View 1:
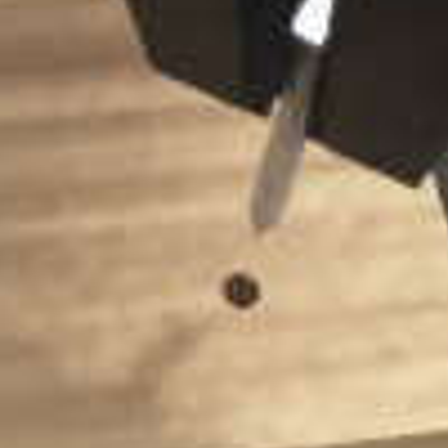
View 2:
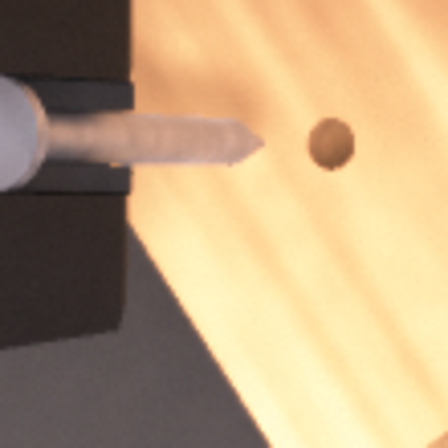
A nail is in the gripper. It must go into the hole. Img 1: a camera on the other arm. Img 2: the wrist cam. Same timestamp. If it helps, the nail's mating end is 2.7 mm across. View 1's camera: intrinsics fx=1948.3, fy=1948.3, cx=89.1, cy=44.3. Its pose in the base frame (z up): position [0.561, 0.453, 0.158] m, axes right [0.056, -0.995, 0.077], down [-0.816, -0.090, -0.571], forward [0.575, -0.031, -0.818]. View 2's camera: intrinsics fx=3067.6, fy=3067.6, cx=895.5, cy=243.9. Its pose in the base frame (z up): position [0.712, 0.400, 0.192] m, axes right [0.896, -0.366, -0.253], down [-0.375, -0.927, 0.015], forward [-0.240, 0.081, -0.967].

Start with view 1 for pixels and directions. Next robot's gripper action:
It's lined up and straight, so guide it straight in.
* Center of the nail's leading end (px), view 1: (258, 236)
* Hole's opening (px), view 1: (240, 290)
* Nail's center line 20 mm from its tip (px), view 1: (301, 95)
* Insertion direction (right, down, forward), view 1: [-0.08, 0.57, 0.82]
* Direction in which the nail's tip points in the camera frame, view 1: [-0.08, 0.57, 0.82]
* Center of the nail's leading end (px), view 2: (262, 143)
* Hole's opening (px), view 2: (331, 144)
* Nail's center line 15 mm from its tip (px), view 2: (137, 139)
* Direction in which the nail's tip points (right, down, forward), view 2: [0.25, -0.02, 0.97]
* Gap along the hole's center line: 9.3 mm
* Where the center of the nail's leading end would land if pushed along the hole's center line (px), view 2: (330, 145)
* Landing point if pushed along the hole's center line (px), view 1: (241, 291)
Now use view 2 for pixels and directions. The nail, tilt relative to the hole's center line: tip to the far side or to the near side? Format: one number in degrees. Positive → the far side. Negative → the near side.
0
